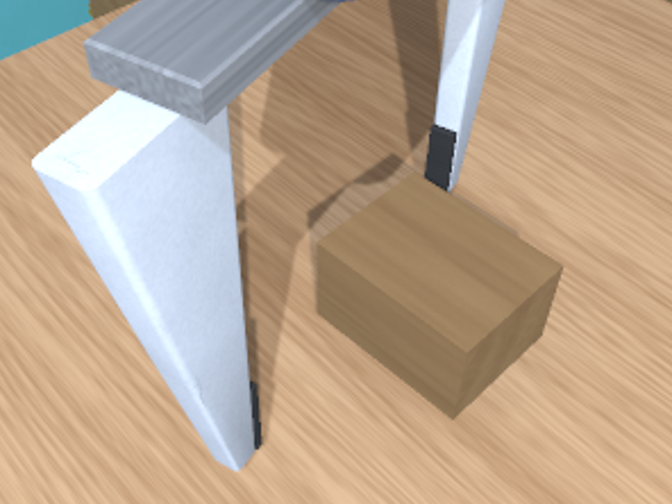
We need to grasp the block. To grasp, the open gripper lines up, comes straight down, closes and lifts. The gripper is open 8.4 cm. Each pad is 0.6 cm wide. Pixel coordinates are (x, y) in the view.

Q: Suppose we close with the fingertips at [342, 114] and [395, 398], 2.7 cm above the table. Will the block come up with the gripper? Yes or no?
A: No
